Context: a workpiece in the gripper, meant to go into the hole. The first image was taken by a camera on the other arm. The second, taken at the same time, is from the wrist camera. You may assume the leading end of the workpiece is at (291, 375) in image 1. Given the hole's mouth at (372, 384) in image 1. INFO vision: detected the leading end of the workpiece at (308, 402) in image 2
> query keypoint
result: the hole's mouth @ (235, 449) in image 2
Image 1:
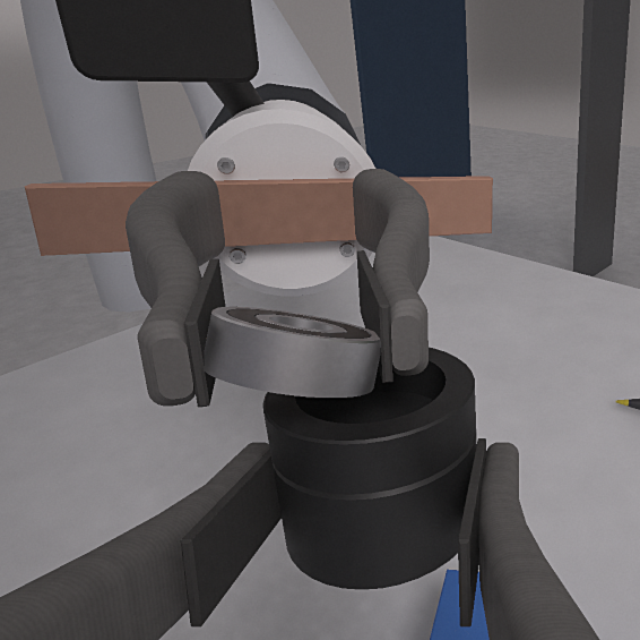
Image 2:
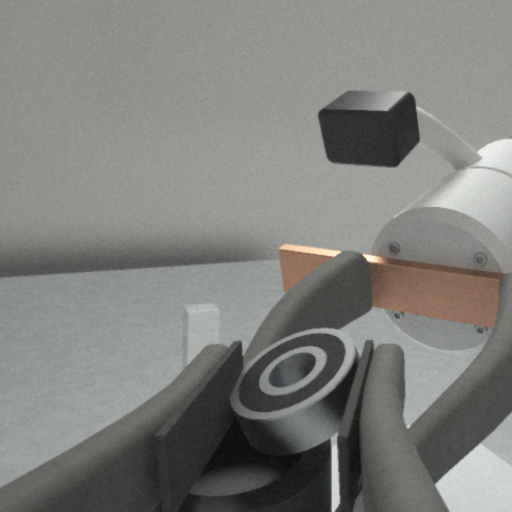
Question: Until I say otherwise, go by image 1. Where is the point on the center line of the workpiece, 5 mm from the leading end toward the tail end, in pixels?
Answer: (297, 345)
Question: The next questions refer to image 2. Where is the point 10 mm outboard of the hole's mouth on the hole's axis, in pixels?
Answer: (234, 402)
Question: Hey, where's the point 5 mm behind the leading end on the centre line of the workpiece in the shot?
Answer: (299, 383)
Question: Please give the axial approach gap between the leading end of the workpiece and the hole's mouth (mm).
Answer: 7.2 mm
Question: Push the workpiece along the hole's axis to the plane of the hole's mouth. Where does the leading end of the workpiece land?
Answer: (308, 434)
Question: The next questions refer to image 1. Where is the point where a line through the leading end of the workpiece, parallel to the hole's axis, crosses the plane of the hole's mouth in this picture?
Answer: (297, 413)
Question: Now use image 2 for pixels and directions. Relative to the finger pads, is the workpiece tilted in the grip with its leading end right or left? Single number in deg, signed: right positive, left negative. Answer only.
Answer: +15
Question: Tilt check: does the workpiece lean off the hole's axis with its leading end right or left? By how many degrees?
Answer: right, 21°
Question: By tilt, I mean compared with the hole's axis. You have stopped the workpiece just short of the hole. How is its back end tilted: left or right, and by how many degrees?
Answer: Left, 21°
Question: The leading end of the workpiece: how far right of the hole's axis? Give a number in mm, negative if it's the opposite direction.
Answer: +14.2
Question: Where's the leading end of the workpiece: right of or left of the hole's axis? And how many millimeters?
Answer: right, 14.2 mm
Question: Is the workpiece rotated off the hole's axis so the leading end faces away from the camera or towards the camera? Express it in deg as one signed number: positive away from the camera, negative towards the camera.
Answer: +7
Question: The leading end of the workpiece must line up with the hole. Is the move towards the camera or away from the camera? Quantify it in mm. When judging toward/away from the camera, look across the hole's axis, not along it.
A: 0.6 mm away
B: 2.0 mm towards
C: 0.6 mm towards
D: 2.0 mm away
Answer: B
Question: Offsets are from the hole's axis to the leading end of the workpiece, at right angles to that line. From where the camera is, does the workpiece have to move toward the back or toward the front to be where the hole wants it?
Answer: front
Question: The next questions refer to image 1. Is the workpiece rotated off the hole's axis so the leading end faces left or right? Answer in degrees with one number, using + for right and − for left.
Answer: -17
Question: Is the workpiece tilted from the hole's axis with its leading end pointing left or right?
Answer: left
